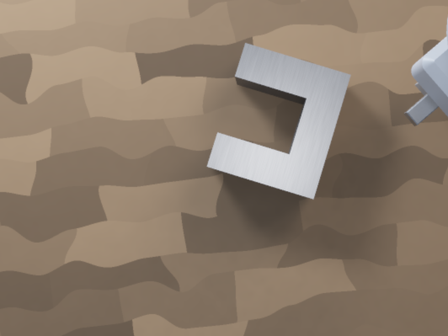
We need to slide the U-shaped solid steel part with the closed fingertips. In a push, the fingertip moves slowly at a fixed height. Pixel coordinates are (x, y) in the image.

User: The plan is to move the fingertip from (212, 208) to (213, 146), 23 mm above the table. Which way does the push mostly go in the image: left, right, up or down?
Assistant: up

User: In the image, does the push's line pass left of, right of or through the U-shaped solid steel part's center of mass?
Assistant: Left of it

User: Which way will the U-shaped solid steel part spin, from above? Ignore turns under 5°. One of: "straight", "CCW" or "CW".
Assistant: CW
